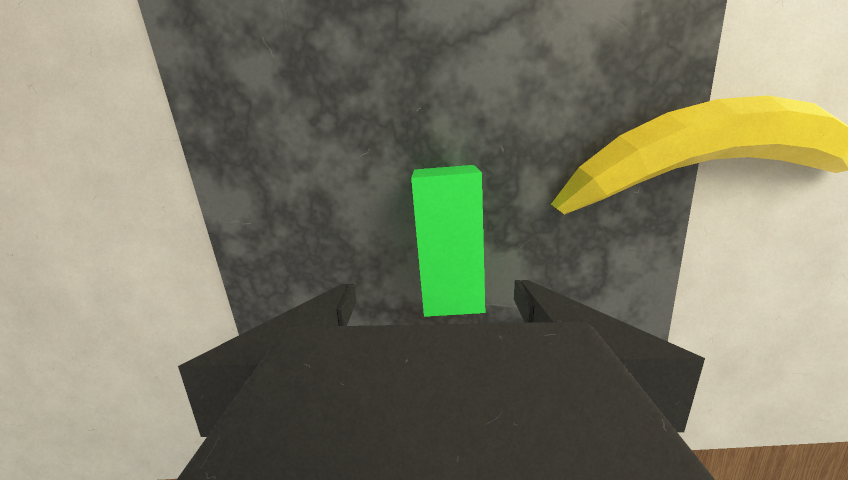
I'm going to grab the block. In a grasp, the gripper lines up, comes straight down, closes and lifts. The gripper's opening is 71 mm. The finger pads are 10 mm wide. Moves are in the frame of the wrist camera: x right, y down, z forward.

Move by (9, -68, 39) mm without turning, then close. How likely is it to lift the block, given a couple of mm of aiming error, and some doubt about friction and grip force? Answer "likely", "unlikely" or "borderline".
borderline
